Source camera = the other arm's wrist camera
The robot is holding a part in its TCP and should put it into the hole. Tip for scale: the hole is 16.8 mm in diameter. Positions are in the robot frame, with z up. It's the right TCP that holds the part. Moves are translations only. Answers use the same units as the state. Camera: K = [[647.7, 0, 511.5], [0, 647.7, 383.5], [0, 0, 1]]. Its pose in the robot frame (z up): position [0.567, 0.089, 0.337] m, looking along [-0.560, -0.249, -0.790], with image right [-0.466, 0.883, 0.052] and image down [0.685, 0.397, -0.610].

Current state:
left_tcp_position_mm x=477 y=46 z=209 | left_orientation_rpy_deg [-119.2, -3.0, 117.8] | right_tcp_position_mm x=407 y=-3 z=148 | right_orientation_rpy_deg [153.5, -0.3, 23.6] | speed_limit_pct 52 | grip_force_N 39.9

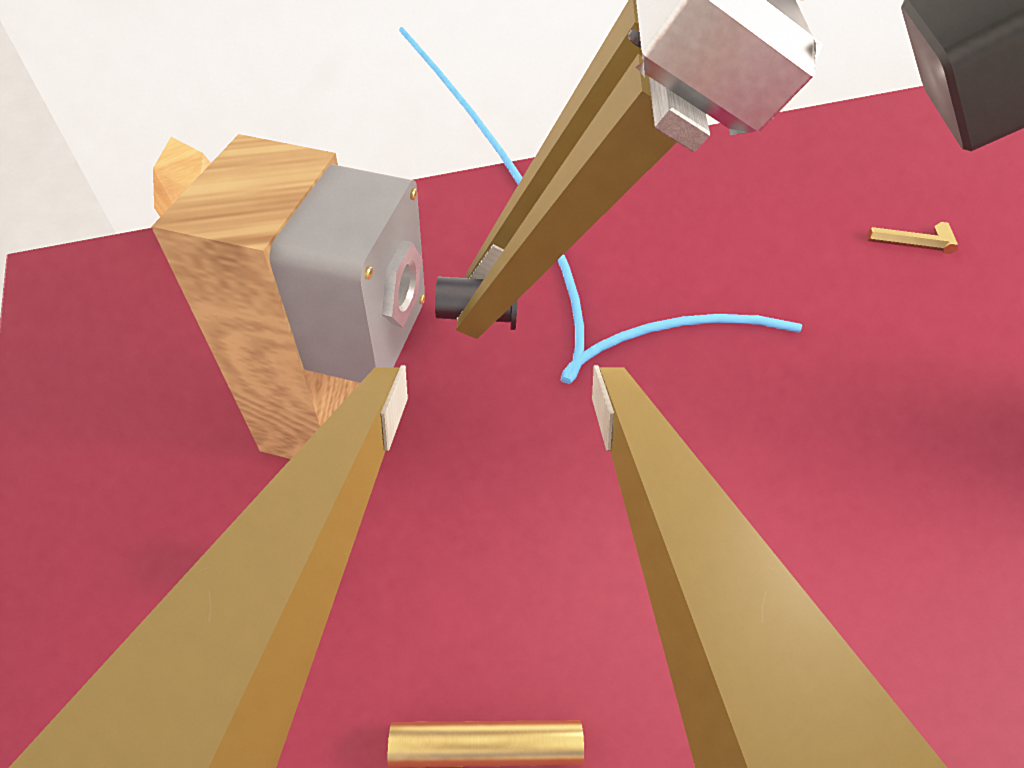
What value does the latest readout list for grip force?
39.9 N
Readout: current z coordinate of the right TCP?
148
